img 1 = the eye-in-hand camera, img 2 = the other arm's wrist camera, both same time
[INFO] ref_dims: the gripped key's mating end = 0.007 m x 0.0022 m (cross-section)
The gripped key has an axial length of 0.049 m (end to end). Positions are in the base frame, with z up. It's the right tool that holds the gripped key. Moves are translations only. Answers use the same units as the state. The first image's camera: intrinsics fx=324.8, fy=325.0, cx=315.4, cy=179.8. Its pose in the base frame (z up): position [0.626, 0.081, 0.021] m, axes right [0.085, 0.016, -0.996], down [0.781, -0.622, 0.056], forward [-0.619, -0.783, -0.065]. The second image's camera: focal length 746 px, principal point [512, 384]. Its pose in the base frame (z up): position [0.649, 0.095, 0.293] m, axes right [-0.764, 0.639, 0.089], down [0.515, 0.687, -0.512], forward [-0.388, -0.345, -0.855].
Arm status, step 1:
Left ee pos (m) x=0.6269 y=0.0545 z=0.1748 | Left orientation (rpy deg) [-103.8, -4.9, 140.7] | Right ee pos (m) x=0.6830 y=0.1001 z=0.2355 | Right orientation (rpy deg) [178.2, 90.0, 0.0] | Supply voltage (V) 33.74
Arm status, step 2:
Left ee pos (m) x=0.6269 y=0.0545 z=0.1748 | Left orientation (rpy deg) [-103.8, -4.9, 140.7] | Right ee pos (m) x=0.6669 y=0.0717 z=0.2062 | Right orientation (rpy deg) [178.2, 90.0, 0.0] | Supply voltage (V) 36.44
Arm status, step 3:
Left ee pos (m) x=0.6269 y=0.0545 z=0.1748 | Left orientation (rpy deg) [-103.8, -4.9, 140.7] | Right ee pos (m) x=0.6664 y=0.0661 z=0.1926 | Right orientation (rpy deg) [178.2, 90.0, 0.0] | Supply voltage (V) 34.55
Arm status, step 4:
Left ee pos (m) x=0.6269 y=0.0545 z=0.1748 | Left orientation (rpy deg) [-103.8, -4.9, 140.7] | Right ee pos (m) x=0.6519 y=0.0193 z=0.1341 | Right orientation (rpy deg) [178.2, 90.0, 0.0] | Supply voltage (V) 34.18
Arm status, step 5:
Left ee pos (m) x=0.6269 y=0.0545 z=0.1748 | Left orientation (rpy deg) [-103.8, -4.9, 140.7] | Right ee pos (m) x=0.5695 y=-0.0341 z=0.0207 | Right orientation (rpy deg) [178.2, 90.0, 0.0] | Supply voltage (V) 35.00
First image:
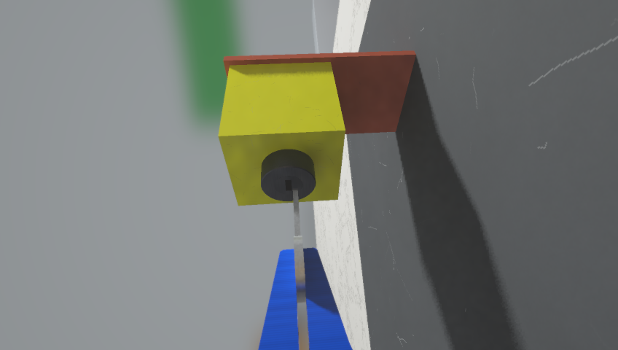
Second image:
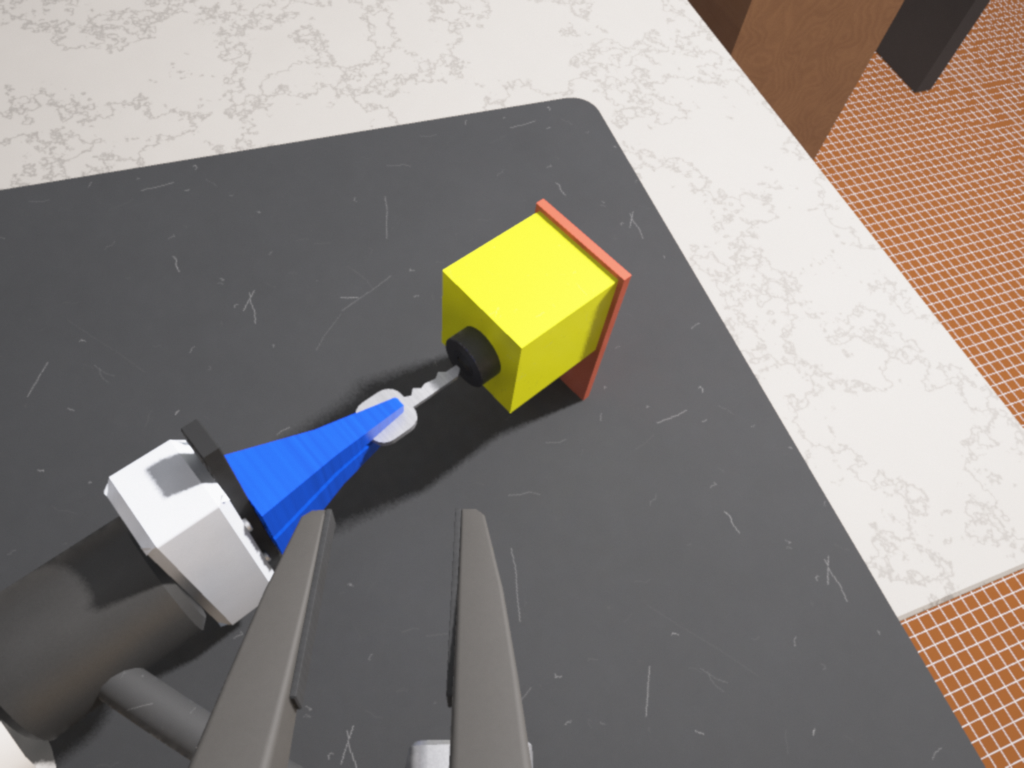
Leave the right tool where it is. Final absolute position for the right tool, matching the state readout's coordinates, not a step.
x=0.5695 y=-0.0341 z=0.0207

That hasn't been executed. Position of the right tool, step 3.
x=0.6664 y=0.0661 z=0.1926
